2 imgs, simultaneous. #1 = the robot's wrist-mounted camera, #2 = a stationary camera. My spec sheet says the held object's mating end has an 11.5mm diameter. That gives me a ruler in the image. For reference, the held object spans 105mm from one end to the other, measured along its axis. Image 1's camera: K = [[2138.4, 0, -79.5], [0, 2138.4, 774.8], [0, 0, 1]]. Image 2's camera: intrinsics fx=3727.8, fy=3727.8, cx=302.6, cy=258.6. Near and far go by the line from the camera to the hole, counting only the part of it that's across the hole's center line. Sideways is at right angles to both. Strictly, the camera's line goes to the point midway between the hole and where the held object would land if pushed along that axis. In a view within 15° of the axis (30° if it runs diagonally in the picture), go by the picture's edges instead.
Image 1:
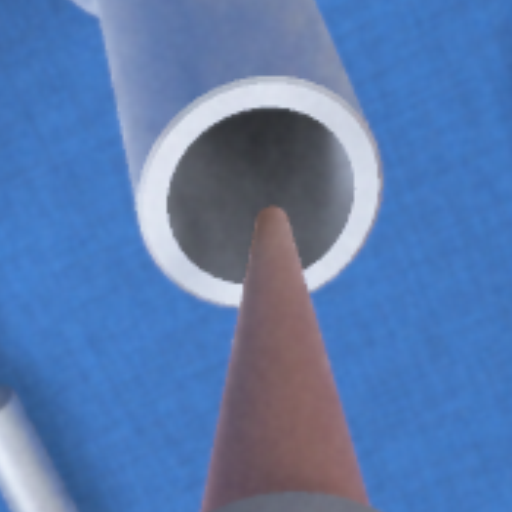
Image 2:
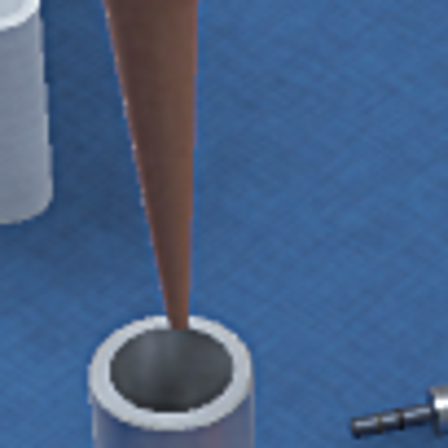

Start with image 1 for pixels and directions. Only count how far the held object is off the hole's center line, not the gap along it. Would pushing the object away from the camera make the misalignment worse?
No
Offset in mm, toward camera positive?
1.0 mm
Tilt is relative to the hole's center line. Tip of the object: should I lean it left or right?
Left.
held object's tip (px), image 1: (272, 221)
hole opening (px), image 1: (260, 198)
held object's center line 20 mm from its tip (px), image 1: (277, 349)
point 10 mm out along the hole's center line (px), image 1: (278, 255)
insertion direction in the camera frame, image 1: [0.00, -0.62, 0.78]
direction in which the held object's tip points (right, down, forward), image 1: [0.11, -0.62, 0.78]
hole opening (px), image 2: (171, 369)
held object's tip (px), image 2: (178, 323)
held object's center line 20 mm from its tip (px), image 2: (166, 176)
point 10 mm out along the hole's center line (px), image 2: (168, 304)
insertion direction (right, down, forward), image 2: [0.01, 0.74, 0.68]
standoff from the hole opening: 6.6 mm
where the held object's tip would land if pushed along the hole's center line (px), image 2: (180, 366)
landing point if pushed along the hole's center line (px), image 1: (260, 184)
